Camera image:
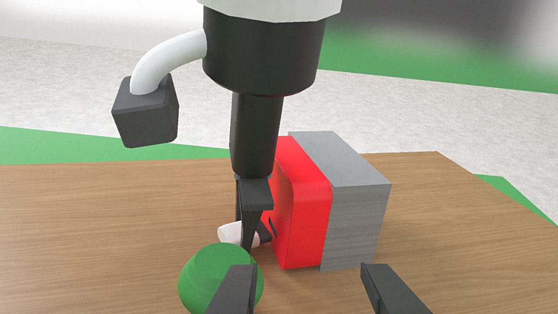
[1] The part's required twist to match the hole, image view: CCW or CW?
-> CCW

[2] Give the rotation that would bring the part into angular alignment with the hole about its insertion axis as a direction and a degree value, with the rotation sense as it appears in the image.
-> anticlockwise 11 deg

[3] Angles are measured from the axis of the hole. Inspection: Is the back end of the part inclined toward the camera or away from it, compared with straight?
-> The back end is inclined 13° toward the camera.

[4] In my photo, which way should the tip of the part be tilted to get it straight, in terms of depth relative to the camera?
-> Toward the camera

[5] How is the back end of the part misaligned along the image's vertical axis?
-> Tilted down
